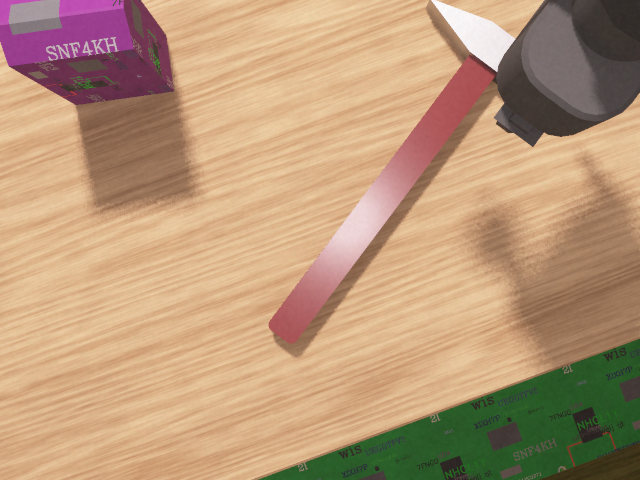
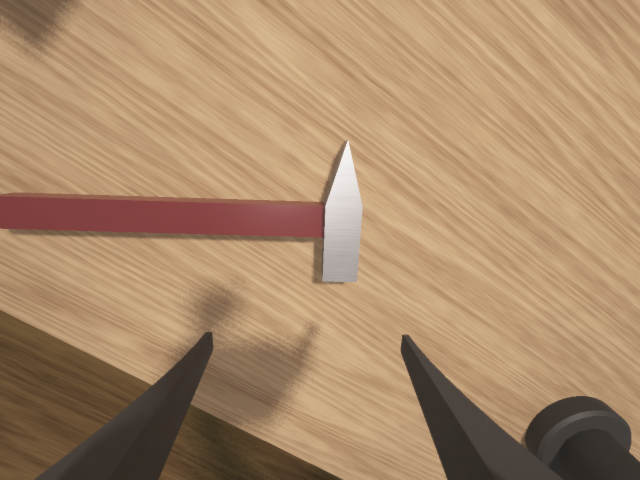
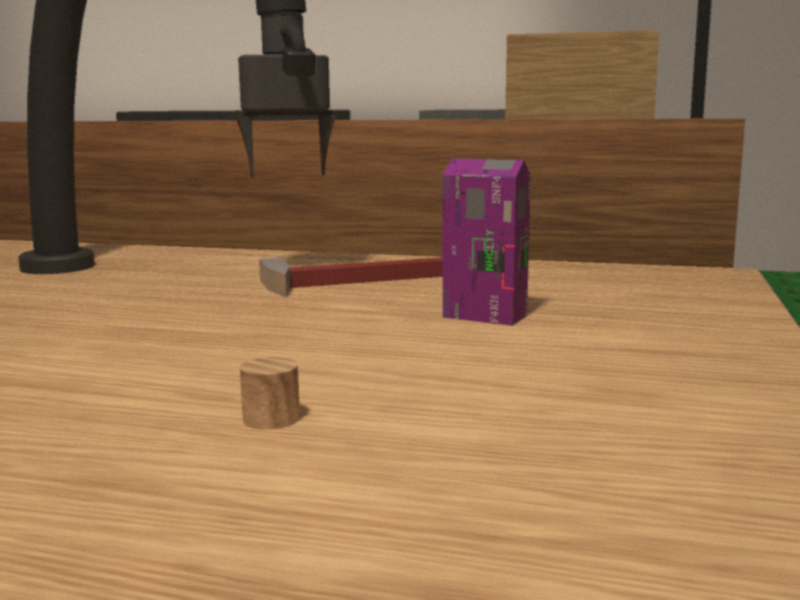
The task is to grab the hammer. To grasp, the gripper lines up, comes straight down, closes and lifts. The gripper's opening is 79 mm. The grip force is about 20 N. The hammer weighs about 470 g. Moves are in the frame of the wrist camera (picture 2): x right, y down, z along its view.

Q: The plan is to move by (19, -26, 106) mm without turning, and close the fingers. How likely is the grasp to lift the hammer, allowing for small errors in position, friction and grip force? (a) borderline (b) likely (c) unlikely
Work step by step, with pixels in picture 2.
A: Open fingertips: (287, 260) and (388, 262)
Their height above the table: 12 mm
Way in: clear.
The fingers overlap it by 13 mm from their tips.
Width at the pads: 25 mm
Once gripped, the pads press on it head-on.
Weight: about 470 g
Center of mass: (317, 223), 34 mm horizontally from the middle of where it's gripped
The pads can hold that.
Answer: b

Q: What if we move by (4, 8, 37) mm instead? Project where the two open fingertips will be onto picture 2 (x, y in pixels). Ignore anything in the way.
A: (245, 330) and (390, 332)

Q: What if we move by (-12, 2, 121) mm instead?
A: (250, 293) and (346, 295)

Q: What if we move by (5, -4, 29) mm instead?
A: (242, 314) and (395, 316)

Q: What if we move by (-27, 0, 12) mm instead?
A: (162, 331) and (335, 333)
